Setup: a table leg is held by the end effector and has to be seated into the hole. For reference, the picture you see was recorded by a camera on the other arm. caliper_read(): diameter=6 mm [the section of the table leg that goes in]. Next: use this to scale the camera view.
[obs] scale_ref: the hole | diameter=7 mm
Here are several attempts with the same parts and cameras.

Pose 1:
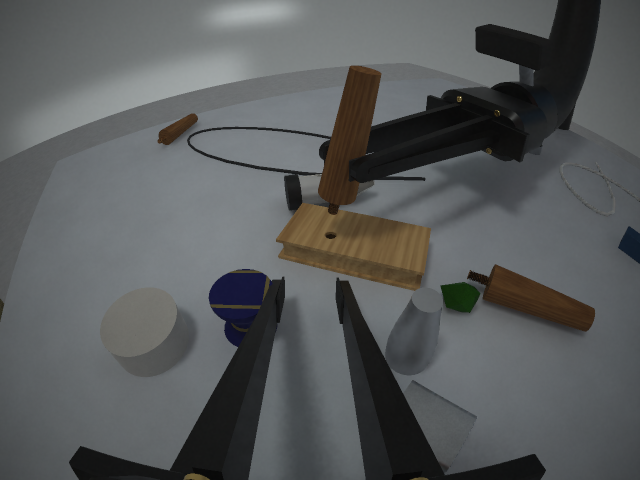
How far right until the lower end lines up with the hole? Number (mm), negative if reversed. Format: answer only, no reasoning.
-1
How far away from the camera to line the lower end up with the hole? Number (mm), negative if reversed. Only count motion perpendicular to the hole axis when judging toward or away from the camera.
-1
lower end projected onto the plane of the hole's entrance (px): x=332, y=234
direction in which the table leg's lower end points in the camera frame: [-0.15, 0.72, 0.68]

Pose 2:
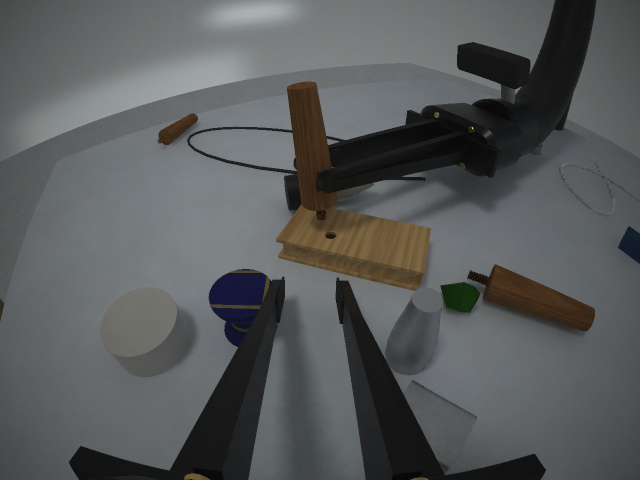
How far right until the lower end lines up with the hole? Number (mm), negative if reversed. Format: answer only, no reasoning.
5
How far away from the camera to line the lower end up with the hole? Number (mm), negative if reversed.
-10
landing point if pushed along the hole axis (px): x=321, y=224
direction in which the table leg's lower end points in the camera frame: [0.13, 0.75, 0.65]

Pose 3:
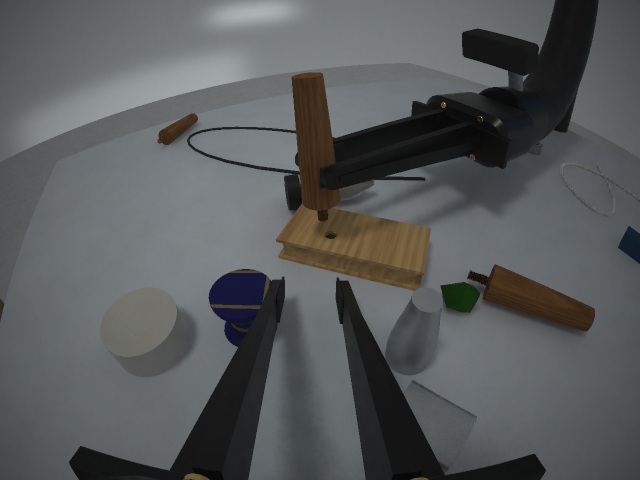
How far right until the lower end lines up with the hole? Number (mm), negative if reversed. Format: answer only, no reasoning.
5
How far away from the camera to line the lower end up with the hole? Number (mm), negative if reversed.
0
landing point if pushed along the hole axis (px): x=323, y=234
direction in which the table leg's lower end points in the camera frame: [0.11, 0.77, 0.63]

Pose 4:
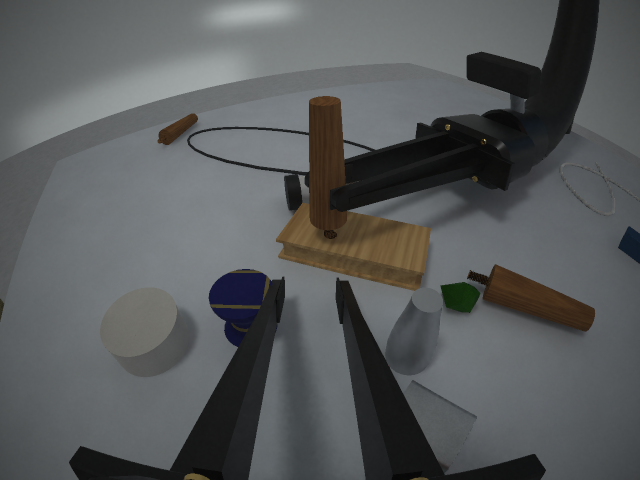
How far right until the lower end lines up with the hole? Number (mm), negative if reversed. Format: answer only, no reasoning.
1
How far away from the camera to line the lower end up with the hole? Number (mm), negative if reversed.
1
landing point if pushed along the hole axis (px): x=328, y=235
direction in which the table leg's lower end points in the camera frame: [0.05, 0.74, 0.68]

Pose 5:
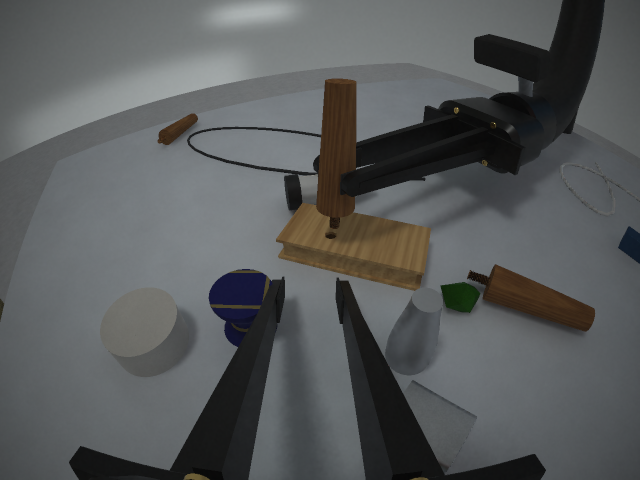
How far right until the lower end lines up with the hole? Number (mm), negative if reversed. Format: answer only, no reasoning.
-2
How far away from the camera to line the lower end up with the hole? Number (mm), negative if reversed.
3
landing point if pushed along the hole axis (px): x=334, y=237
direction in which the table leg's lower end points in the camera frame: [0.00, 0.79, 0.61]

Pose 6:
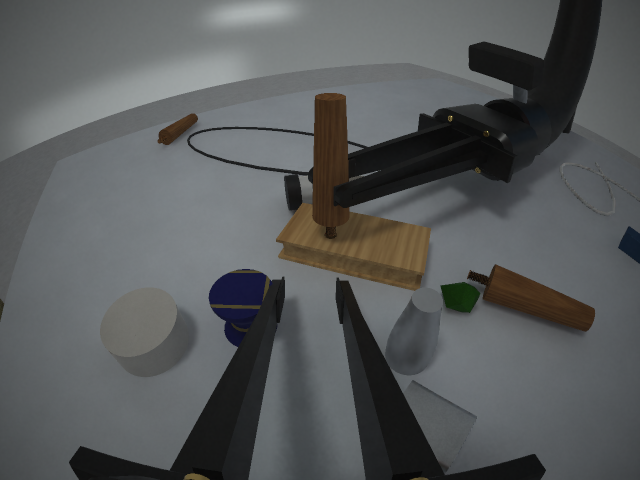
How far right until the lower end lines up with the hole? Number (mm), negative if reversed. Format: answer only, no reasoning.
0
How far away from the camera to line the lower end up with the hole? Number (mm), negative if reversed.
0
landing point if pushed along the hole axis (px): x=330, y=234
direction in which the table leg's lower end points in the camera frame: [0.03, 0.77, 0.64]

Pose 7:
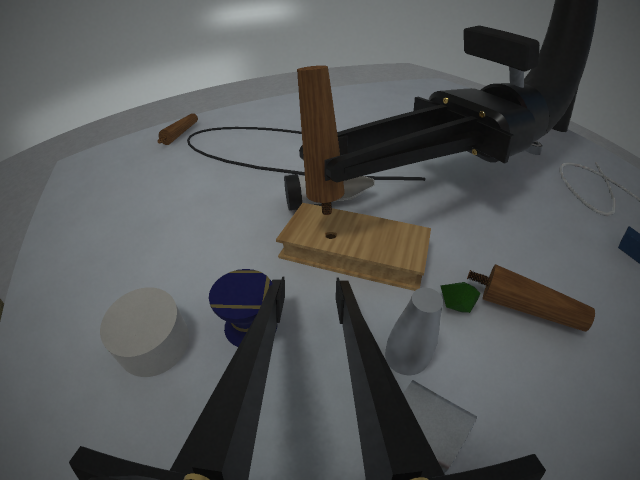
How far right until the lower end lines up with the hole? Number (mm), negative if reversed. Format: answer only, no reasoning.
2
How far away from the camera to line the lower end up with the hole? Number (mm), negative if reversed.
-3
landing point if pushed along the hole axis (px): x=327, y=232
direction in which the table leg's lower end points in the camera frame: [0.10, 0.79, 0.61]

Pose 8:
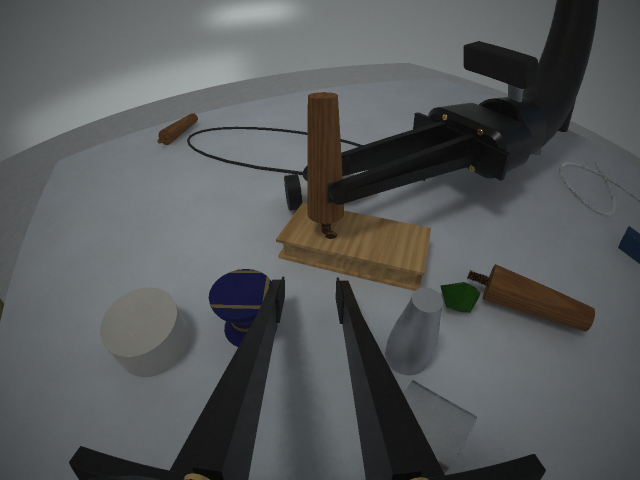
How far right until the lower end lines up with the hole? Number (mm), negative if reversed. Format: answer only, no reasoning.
3
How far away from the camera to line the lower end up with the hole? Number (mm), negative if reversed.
-3
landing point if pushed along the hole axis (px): x=326, y=231
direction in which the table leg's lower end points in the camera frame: [0.04, 0.79, 0.62]
